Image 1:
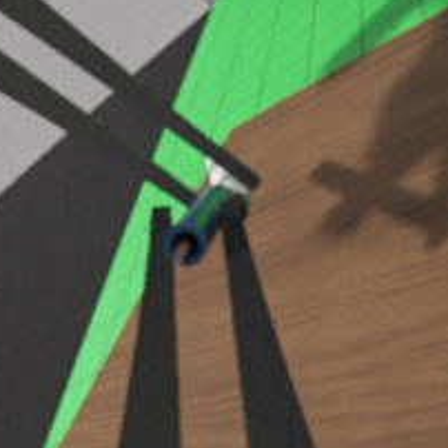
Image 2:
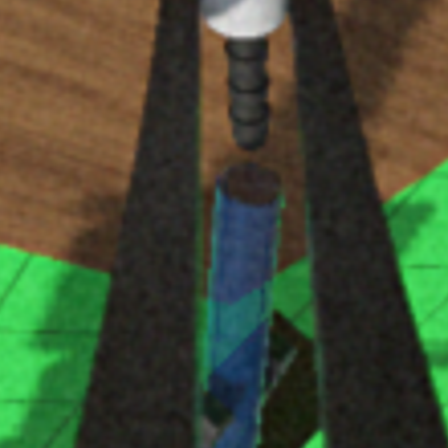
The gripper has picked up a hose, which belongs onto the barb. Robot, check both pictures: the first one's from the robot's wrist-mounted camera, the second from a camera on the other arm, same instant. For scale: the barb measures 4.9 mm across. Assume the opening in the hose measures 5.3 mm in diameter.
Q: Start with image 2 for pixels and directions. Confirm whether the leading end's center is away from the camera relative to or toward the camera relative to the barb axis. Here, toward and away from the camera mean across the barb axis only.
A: Toward

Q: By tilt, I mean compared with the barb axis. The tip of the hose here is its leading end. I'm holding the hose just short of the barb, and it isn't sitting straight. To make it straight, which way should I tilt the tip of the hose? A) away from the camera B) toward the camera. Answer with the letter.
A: B
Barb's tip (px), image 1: [240, 213]
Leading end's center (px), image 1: [218, 200]
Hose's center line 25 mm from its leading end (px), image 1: [204, 219]
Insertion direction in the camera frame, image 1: [-0.02, -0.20, 0.98]
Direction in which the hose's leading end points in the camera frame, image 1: [0.13, -0.21, 0.97]
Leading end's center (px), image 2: [250, 183]
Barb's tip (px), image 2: [250, 138]
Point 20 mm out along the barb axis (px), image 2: [254, 250]
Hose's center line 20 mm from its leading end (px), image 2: [239, 309]
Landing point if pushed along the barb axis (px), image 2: [250, 177]
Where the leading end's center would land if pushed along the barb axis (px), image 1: [218, 199]

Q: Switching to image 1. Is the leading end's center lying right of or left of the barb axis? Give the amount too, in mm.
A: 5 mm left
